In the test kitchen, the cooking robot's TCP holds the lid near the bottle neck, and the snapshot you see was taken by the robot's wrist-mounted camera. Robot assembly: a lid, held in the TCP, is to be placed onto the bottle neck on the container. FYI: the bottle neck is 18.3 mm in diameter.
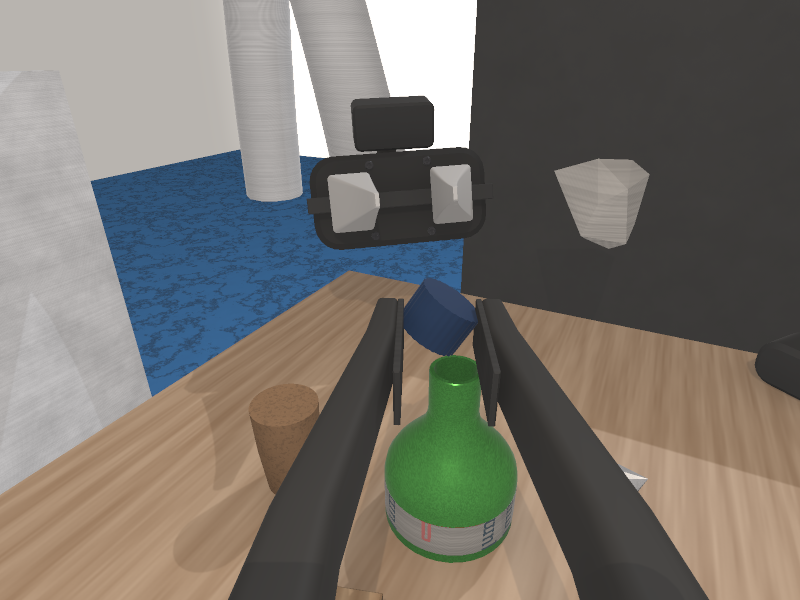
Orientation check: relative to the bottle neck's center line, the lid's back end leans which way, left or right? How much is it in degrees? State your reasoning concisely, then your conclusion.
Leading end at (427, 333)
10 mm back along its center line: (444, 310)
If it were straight, that would be at (427, 306)
The difference has a component of 16.5 px right
At about 3.08 px/mm, that's 16.5 / 3.08 = 5.4 mm
Its back end leans asin(5.4 / 10) = 33° that way, so its leading end points left
Answer: Right, 33°
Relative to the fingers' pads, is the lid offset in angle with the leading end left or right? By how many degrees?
Left, 33°
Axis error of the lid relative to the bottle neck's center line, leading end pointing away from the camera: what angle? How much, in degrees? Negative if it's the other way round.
-5
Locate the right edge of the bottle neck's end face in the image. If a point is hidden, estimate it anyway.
(482, 370)
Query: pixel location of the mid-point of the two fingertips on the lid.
(438, 322)
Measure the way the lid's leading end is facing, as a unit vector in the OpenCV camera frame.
[-0.54, 0.76, 0.36]
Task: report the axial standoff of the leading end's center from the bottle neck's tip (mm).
13.6 mm
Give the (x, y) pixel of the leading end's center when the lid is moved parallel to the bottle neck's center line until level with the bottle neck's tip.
(426, 367)
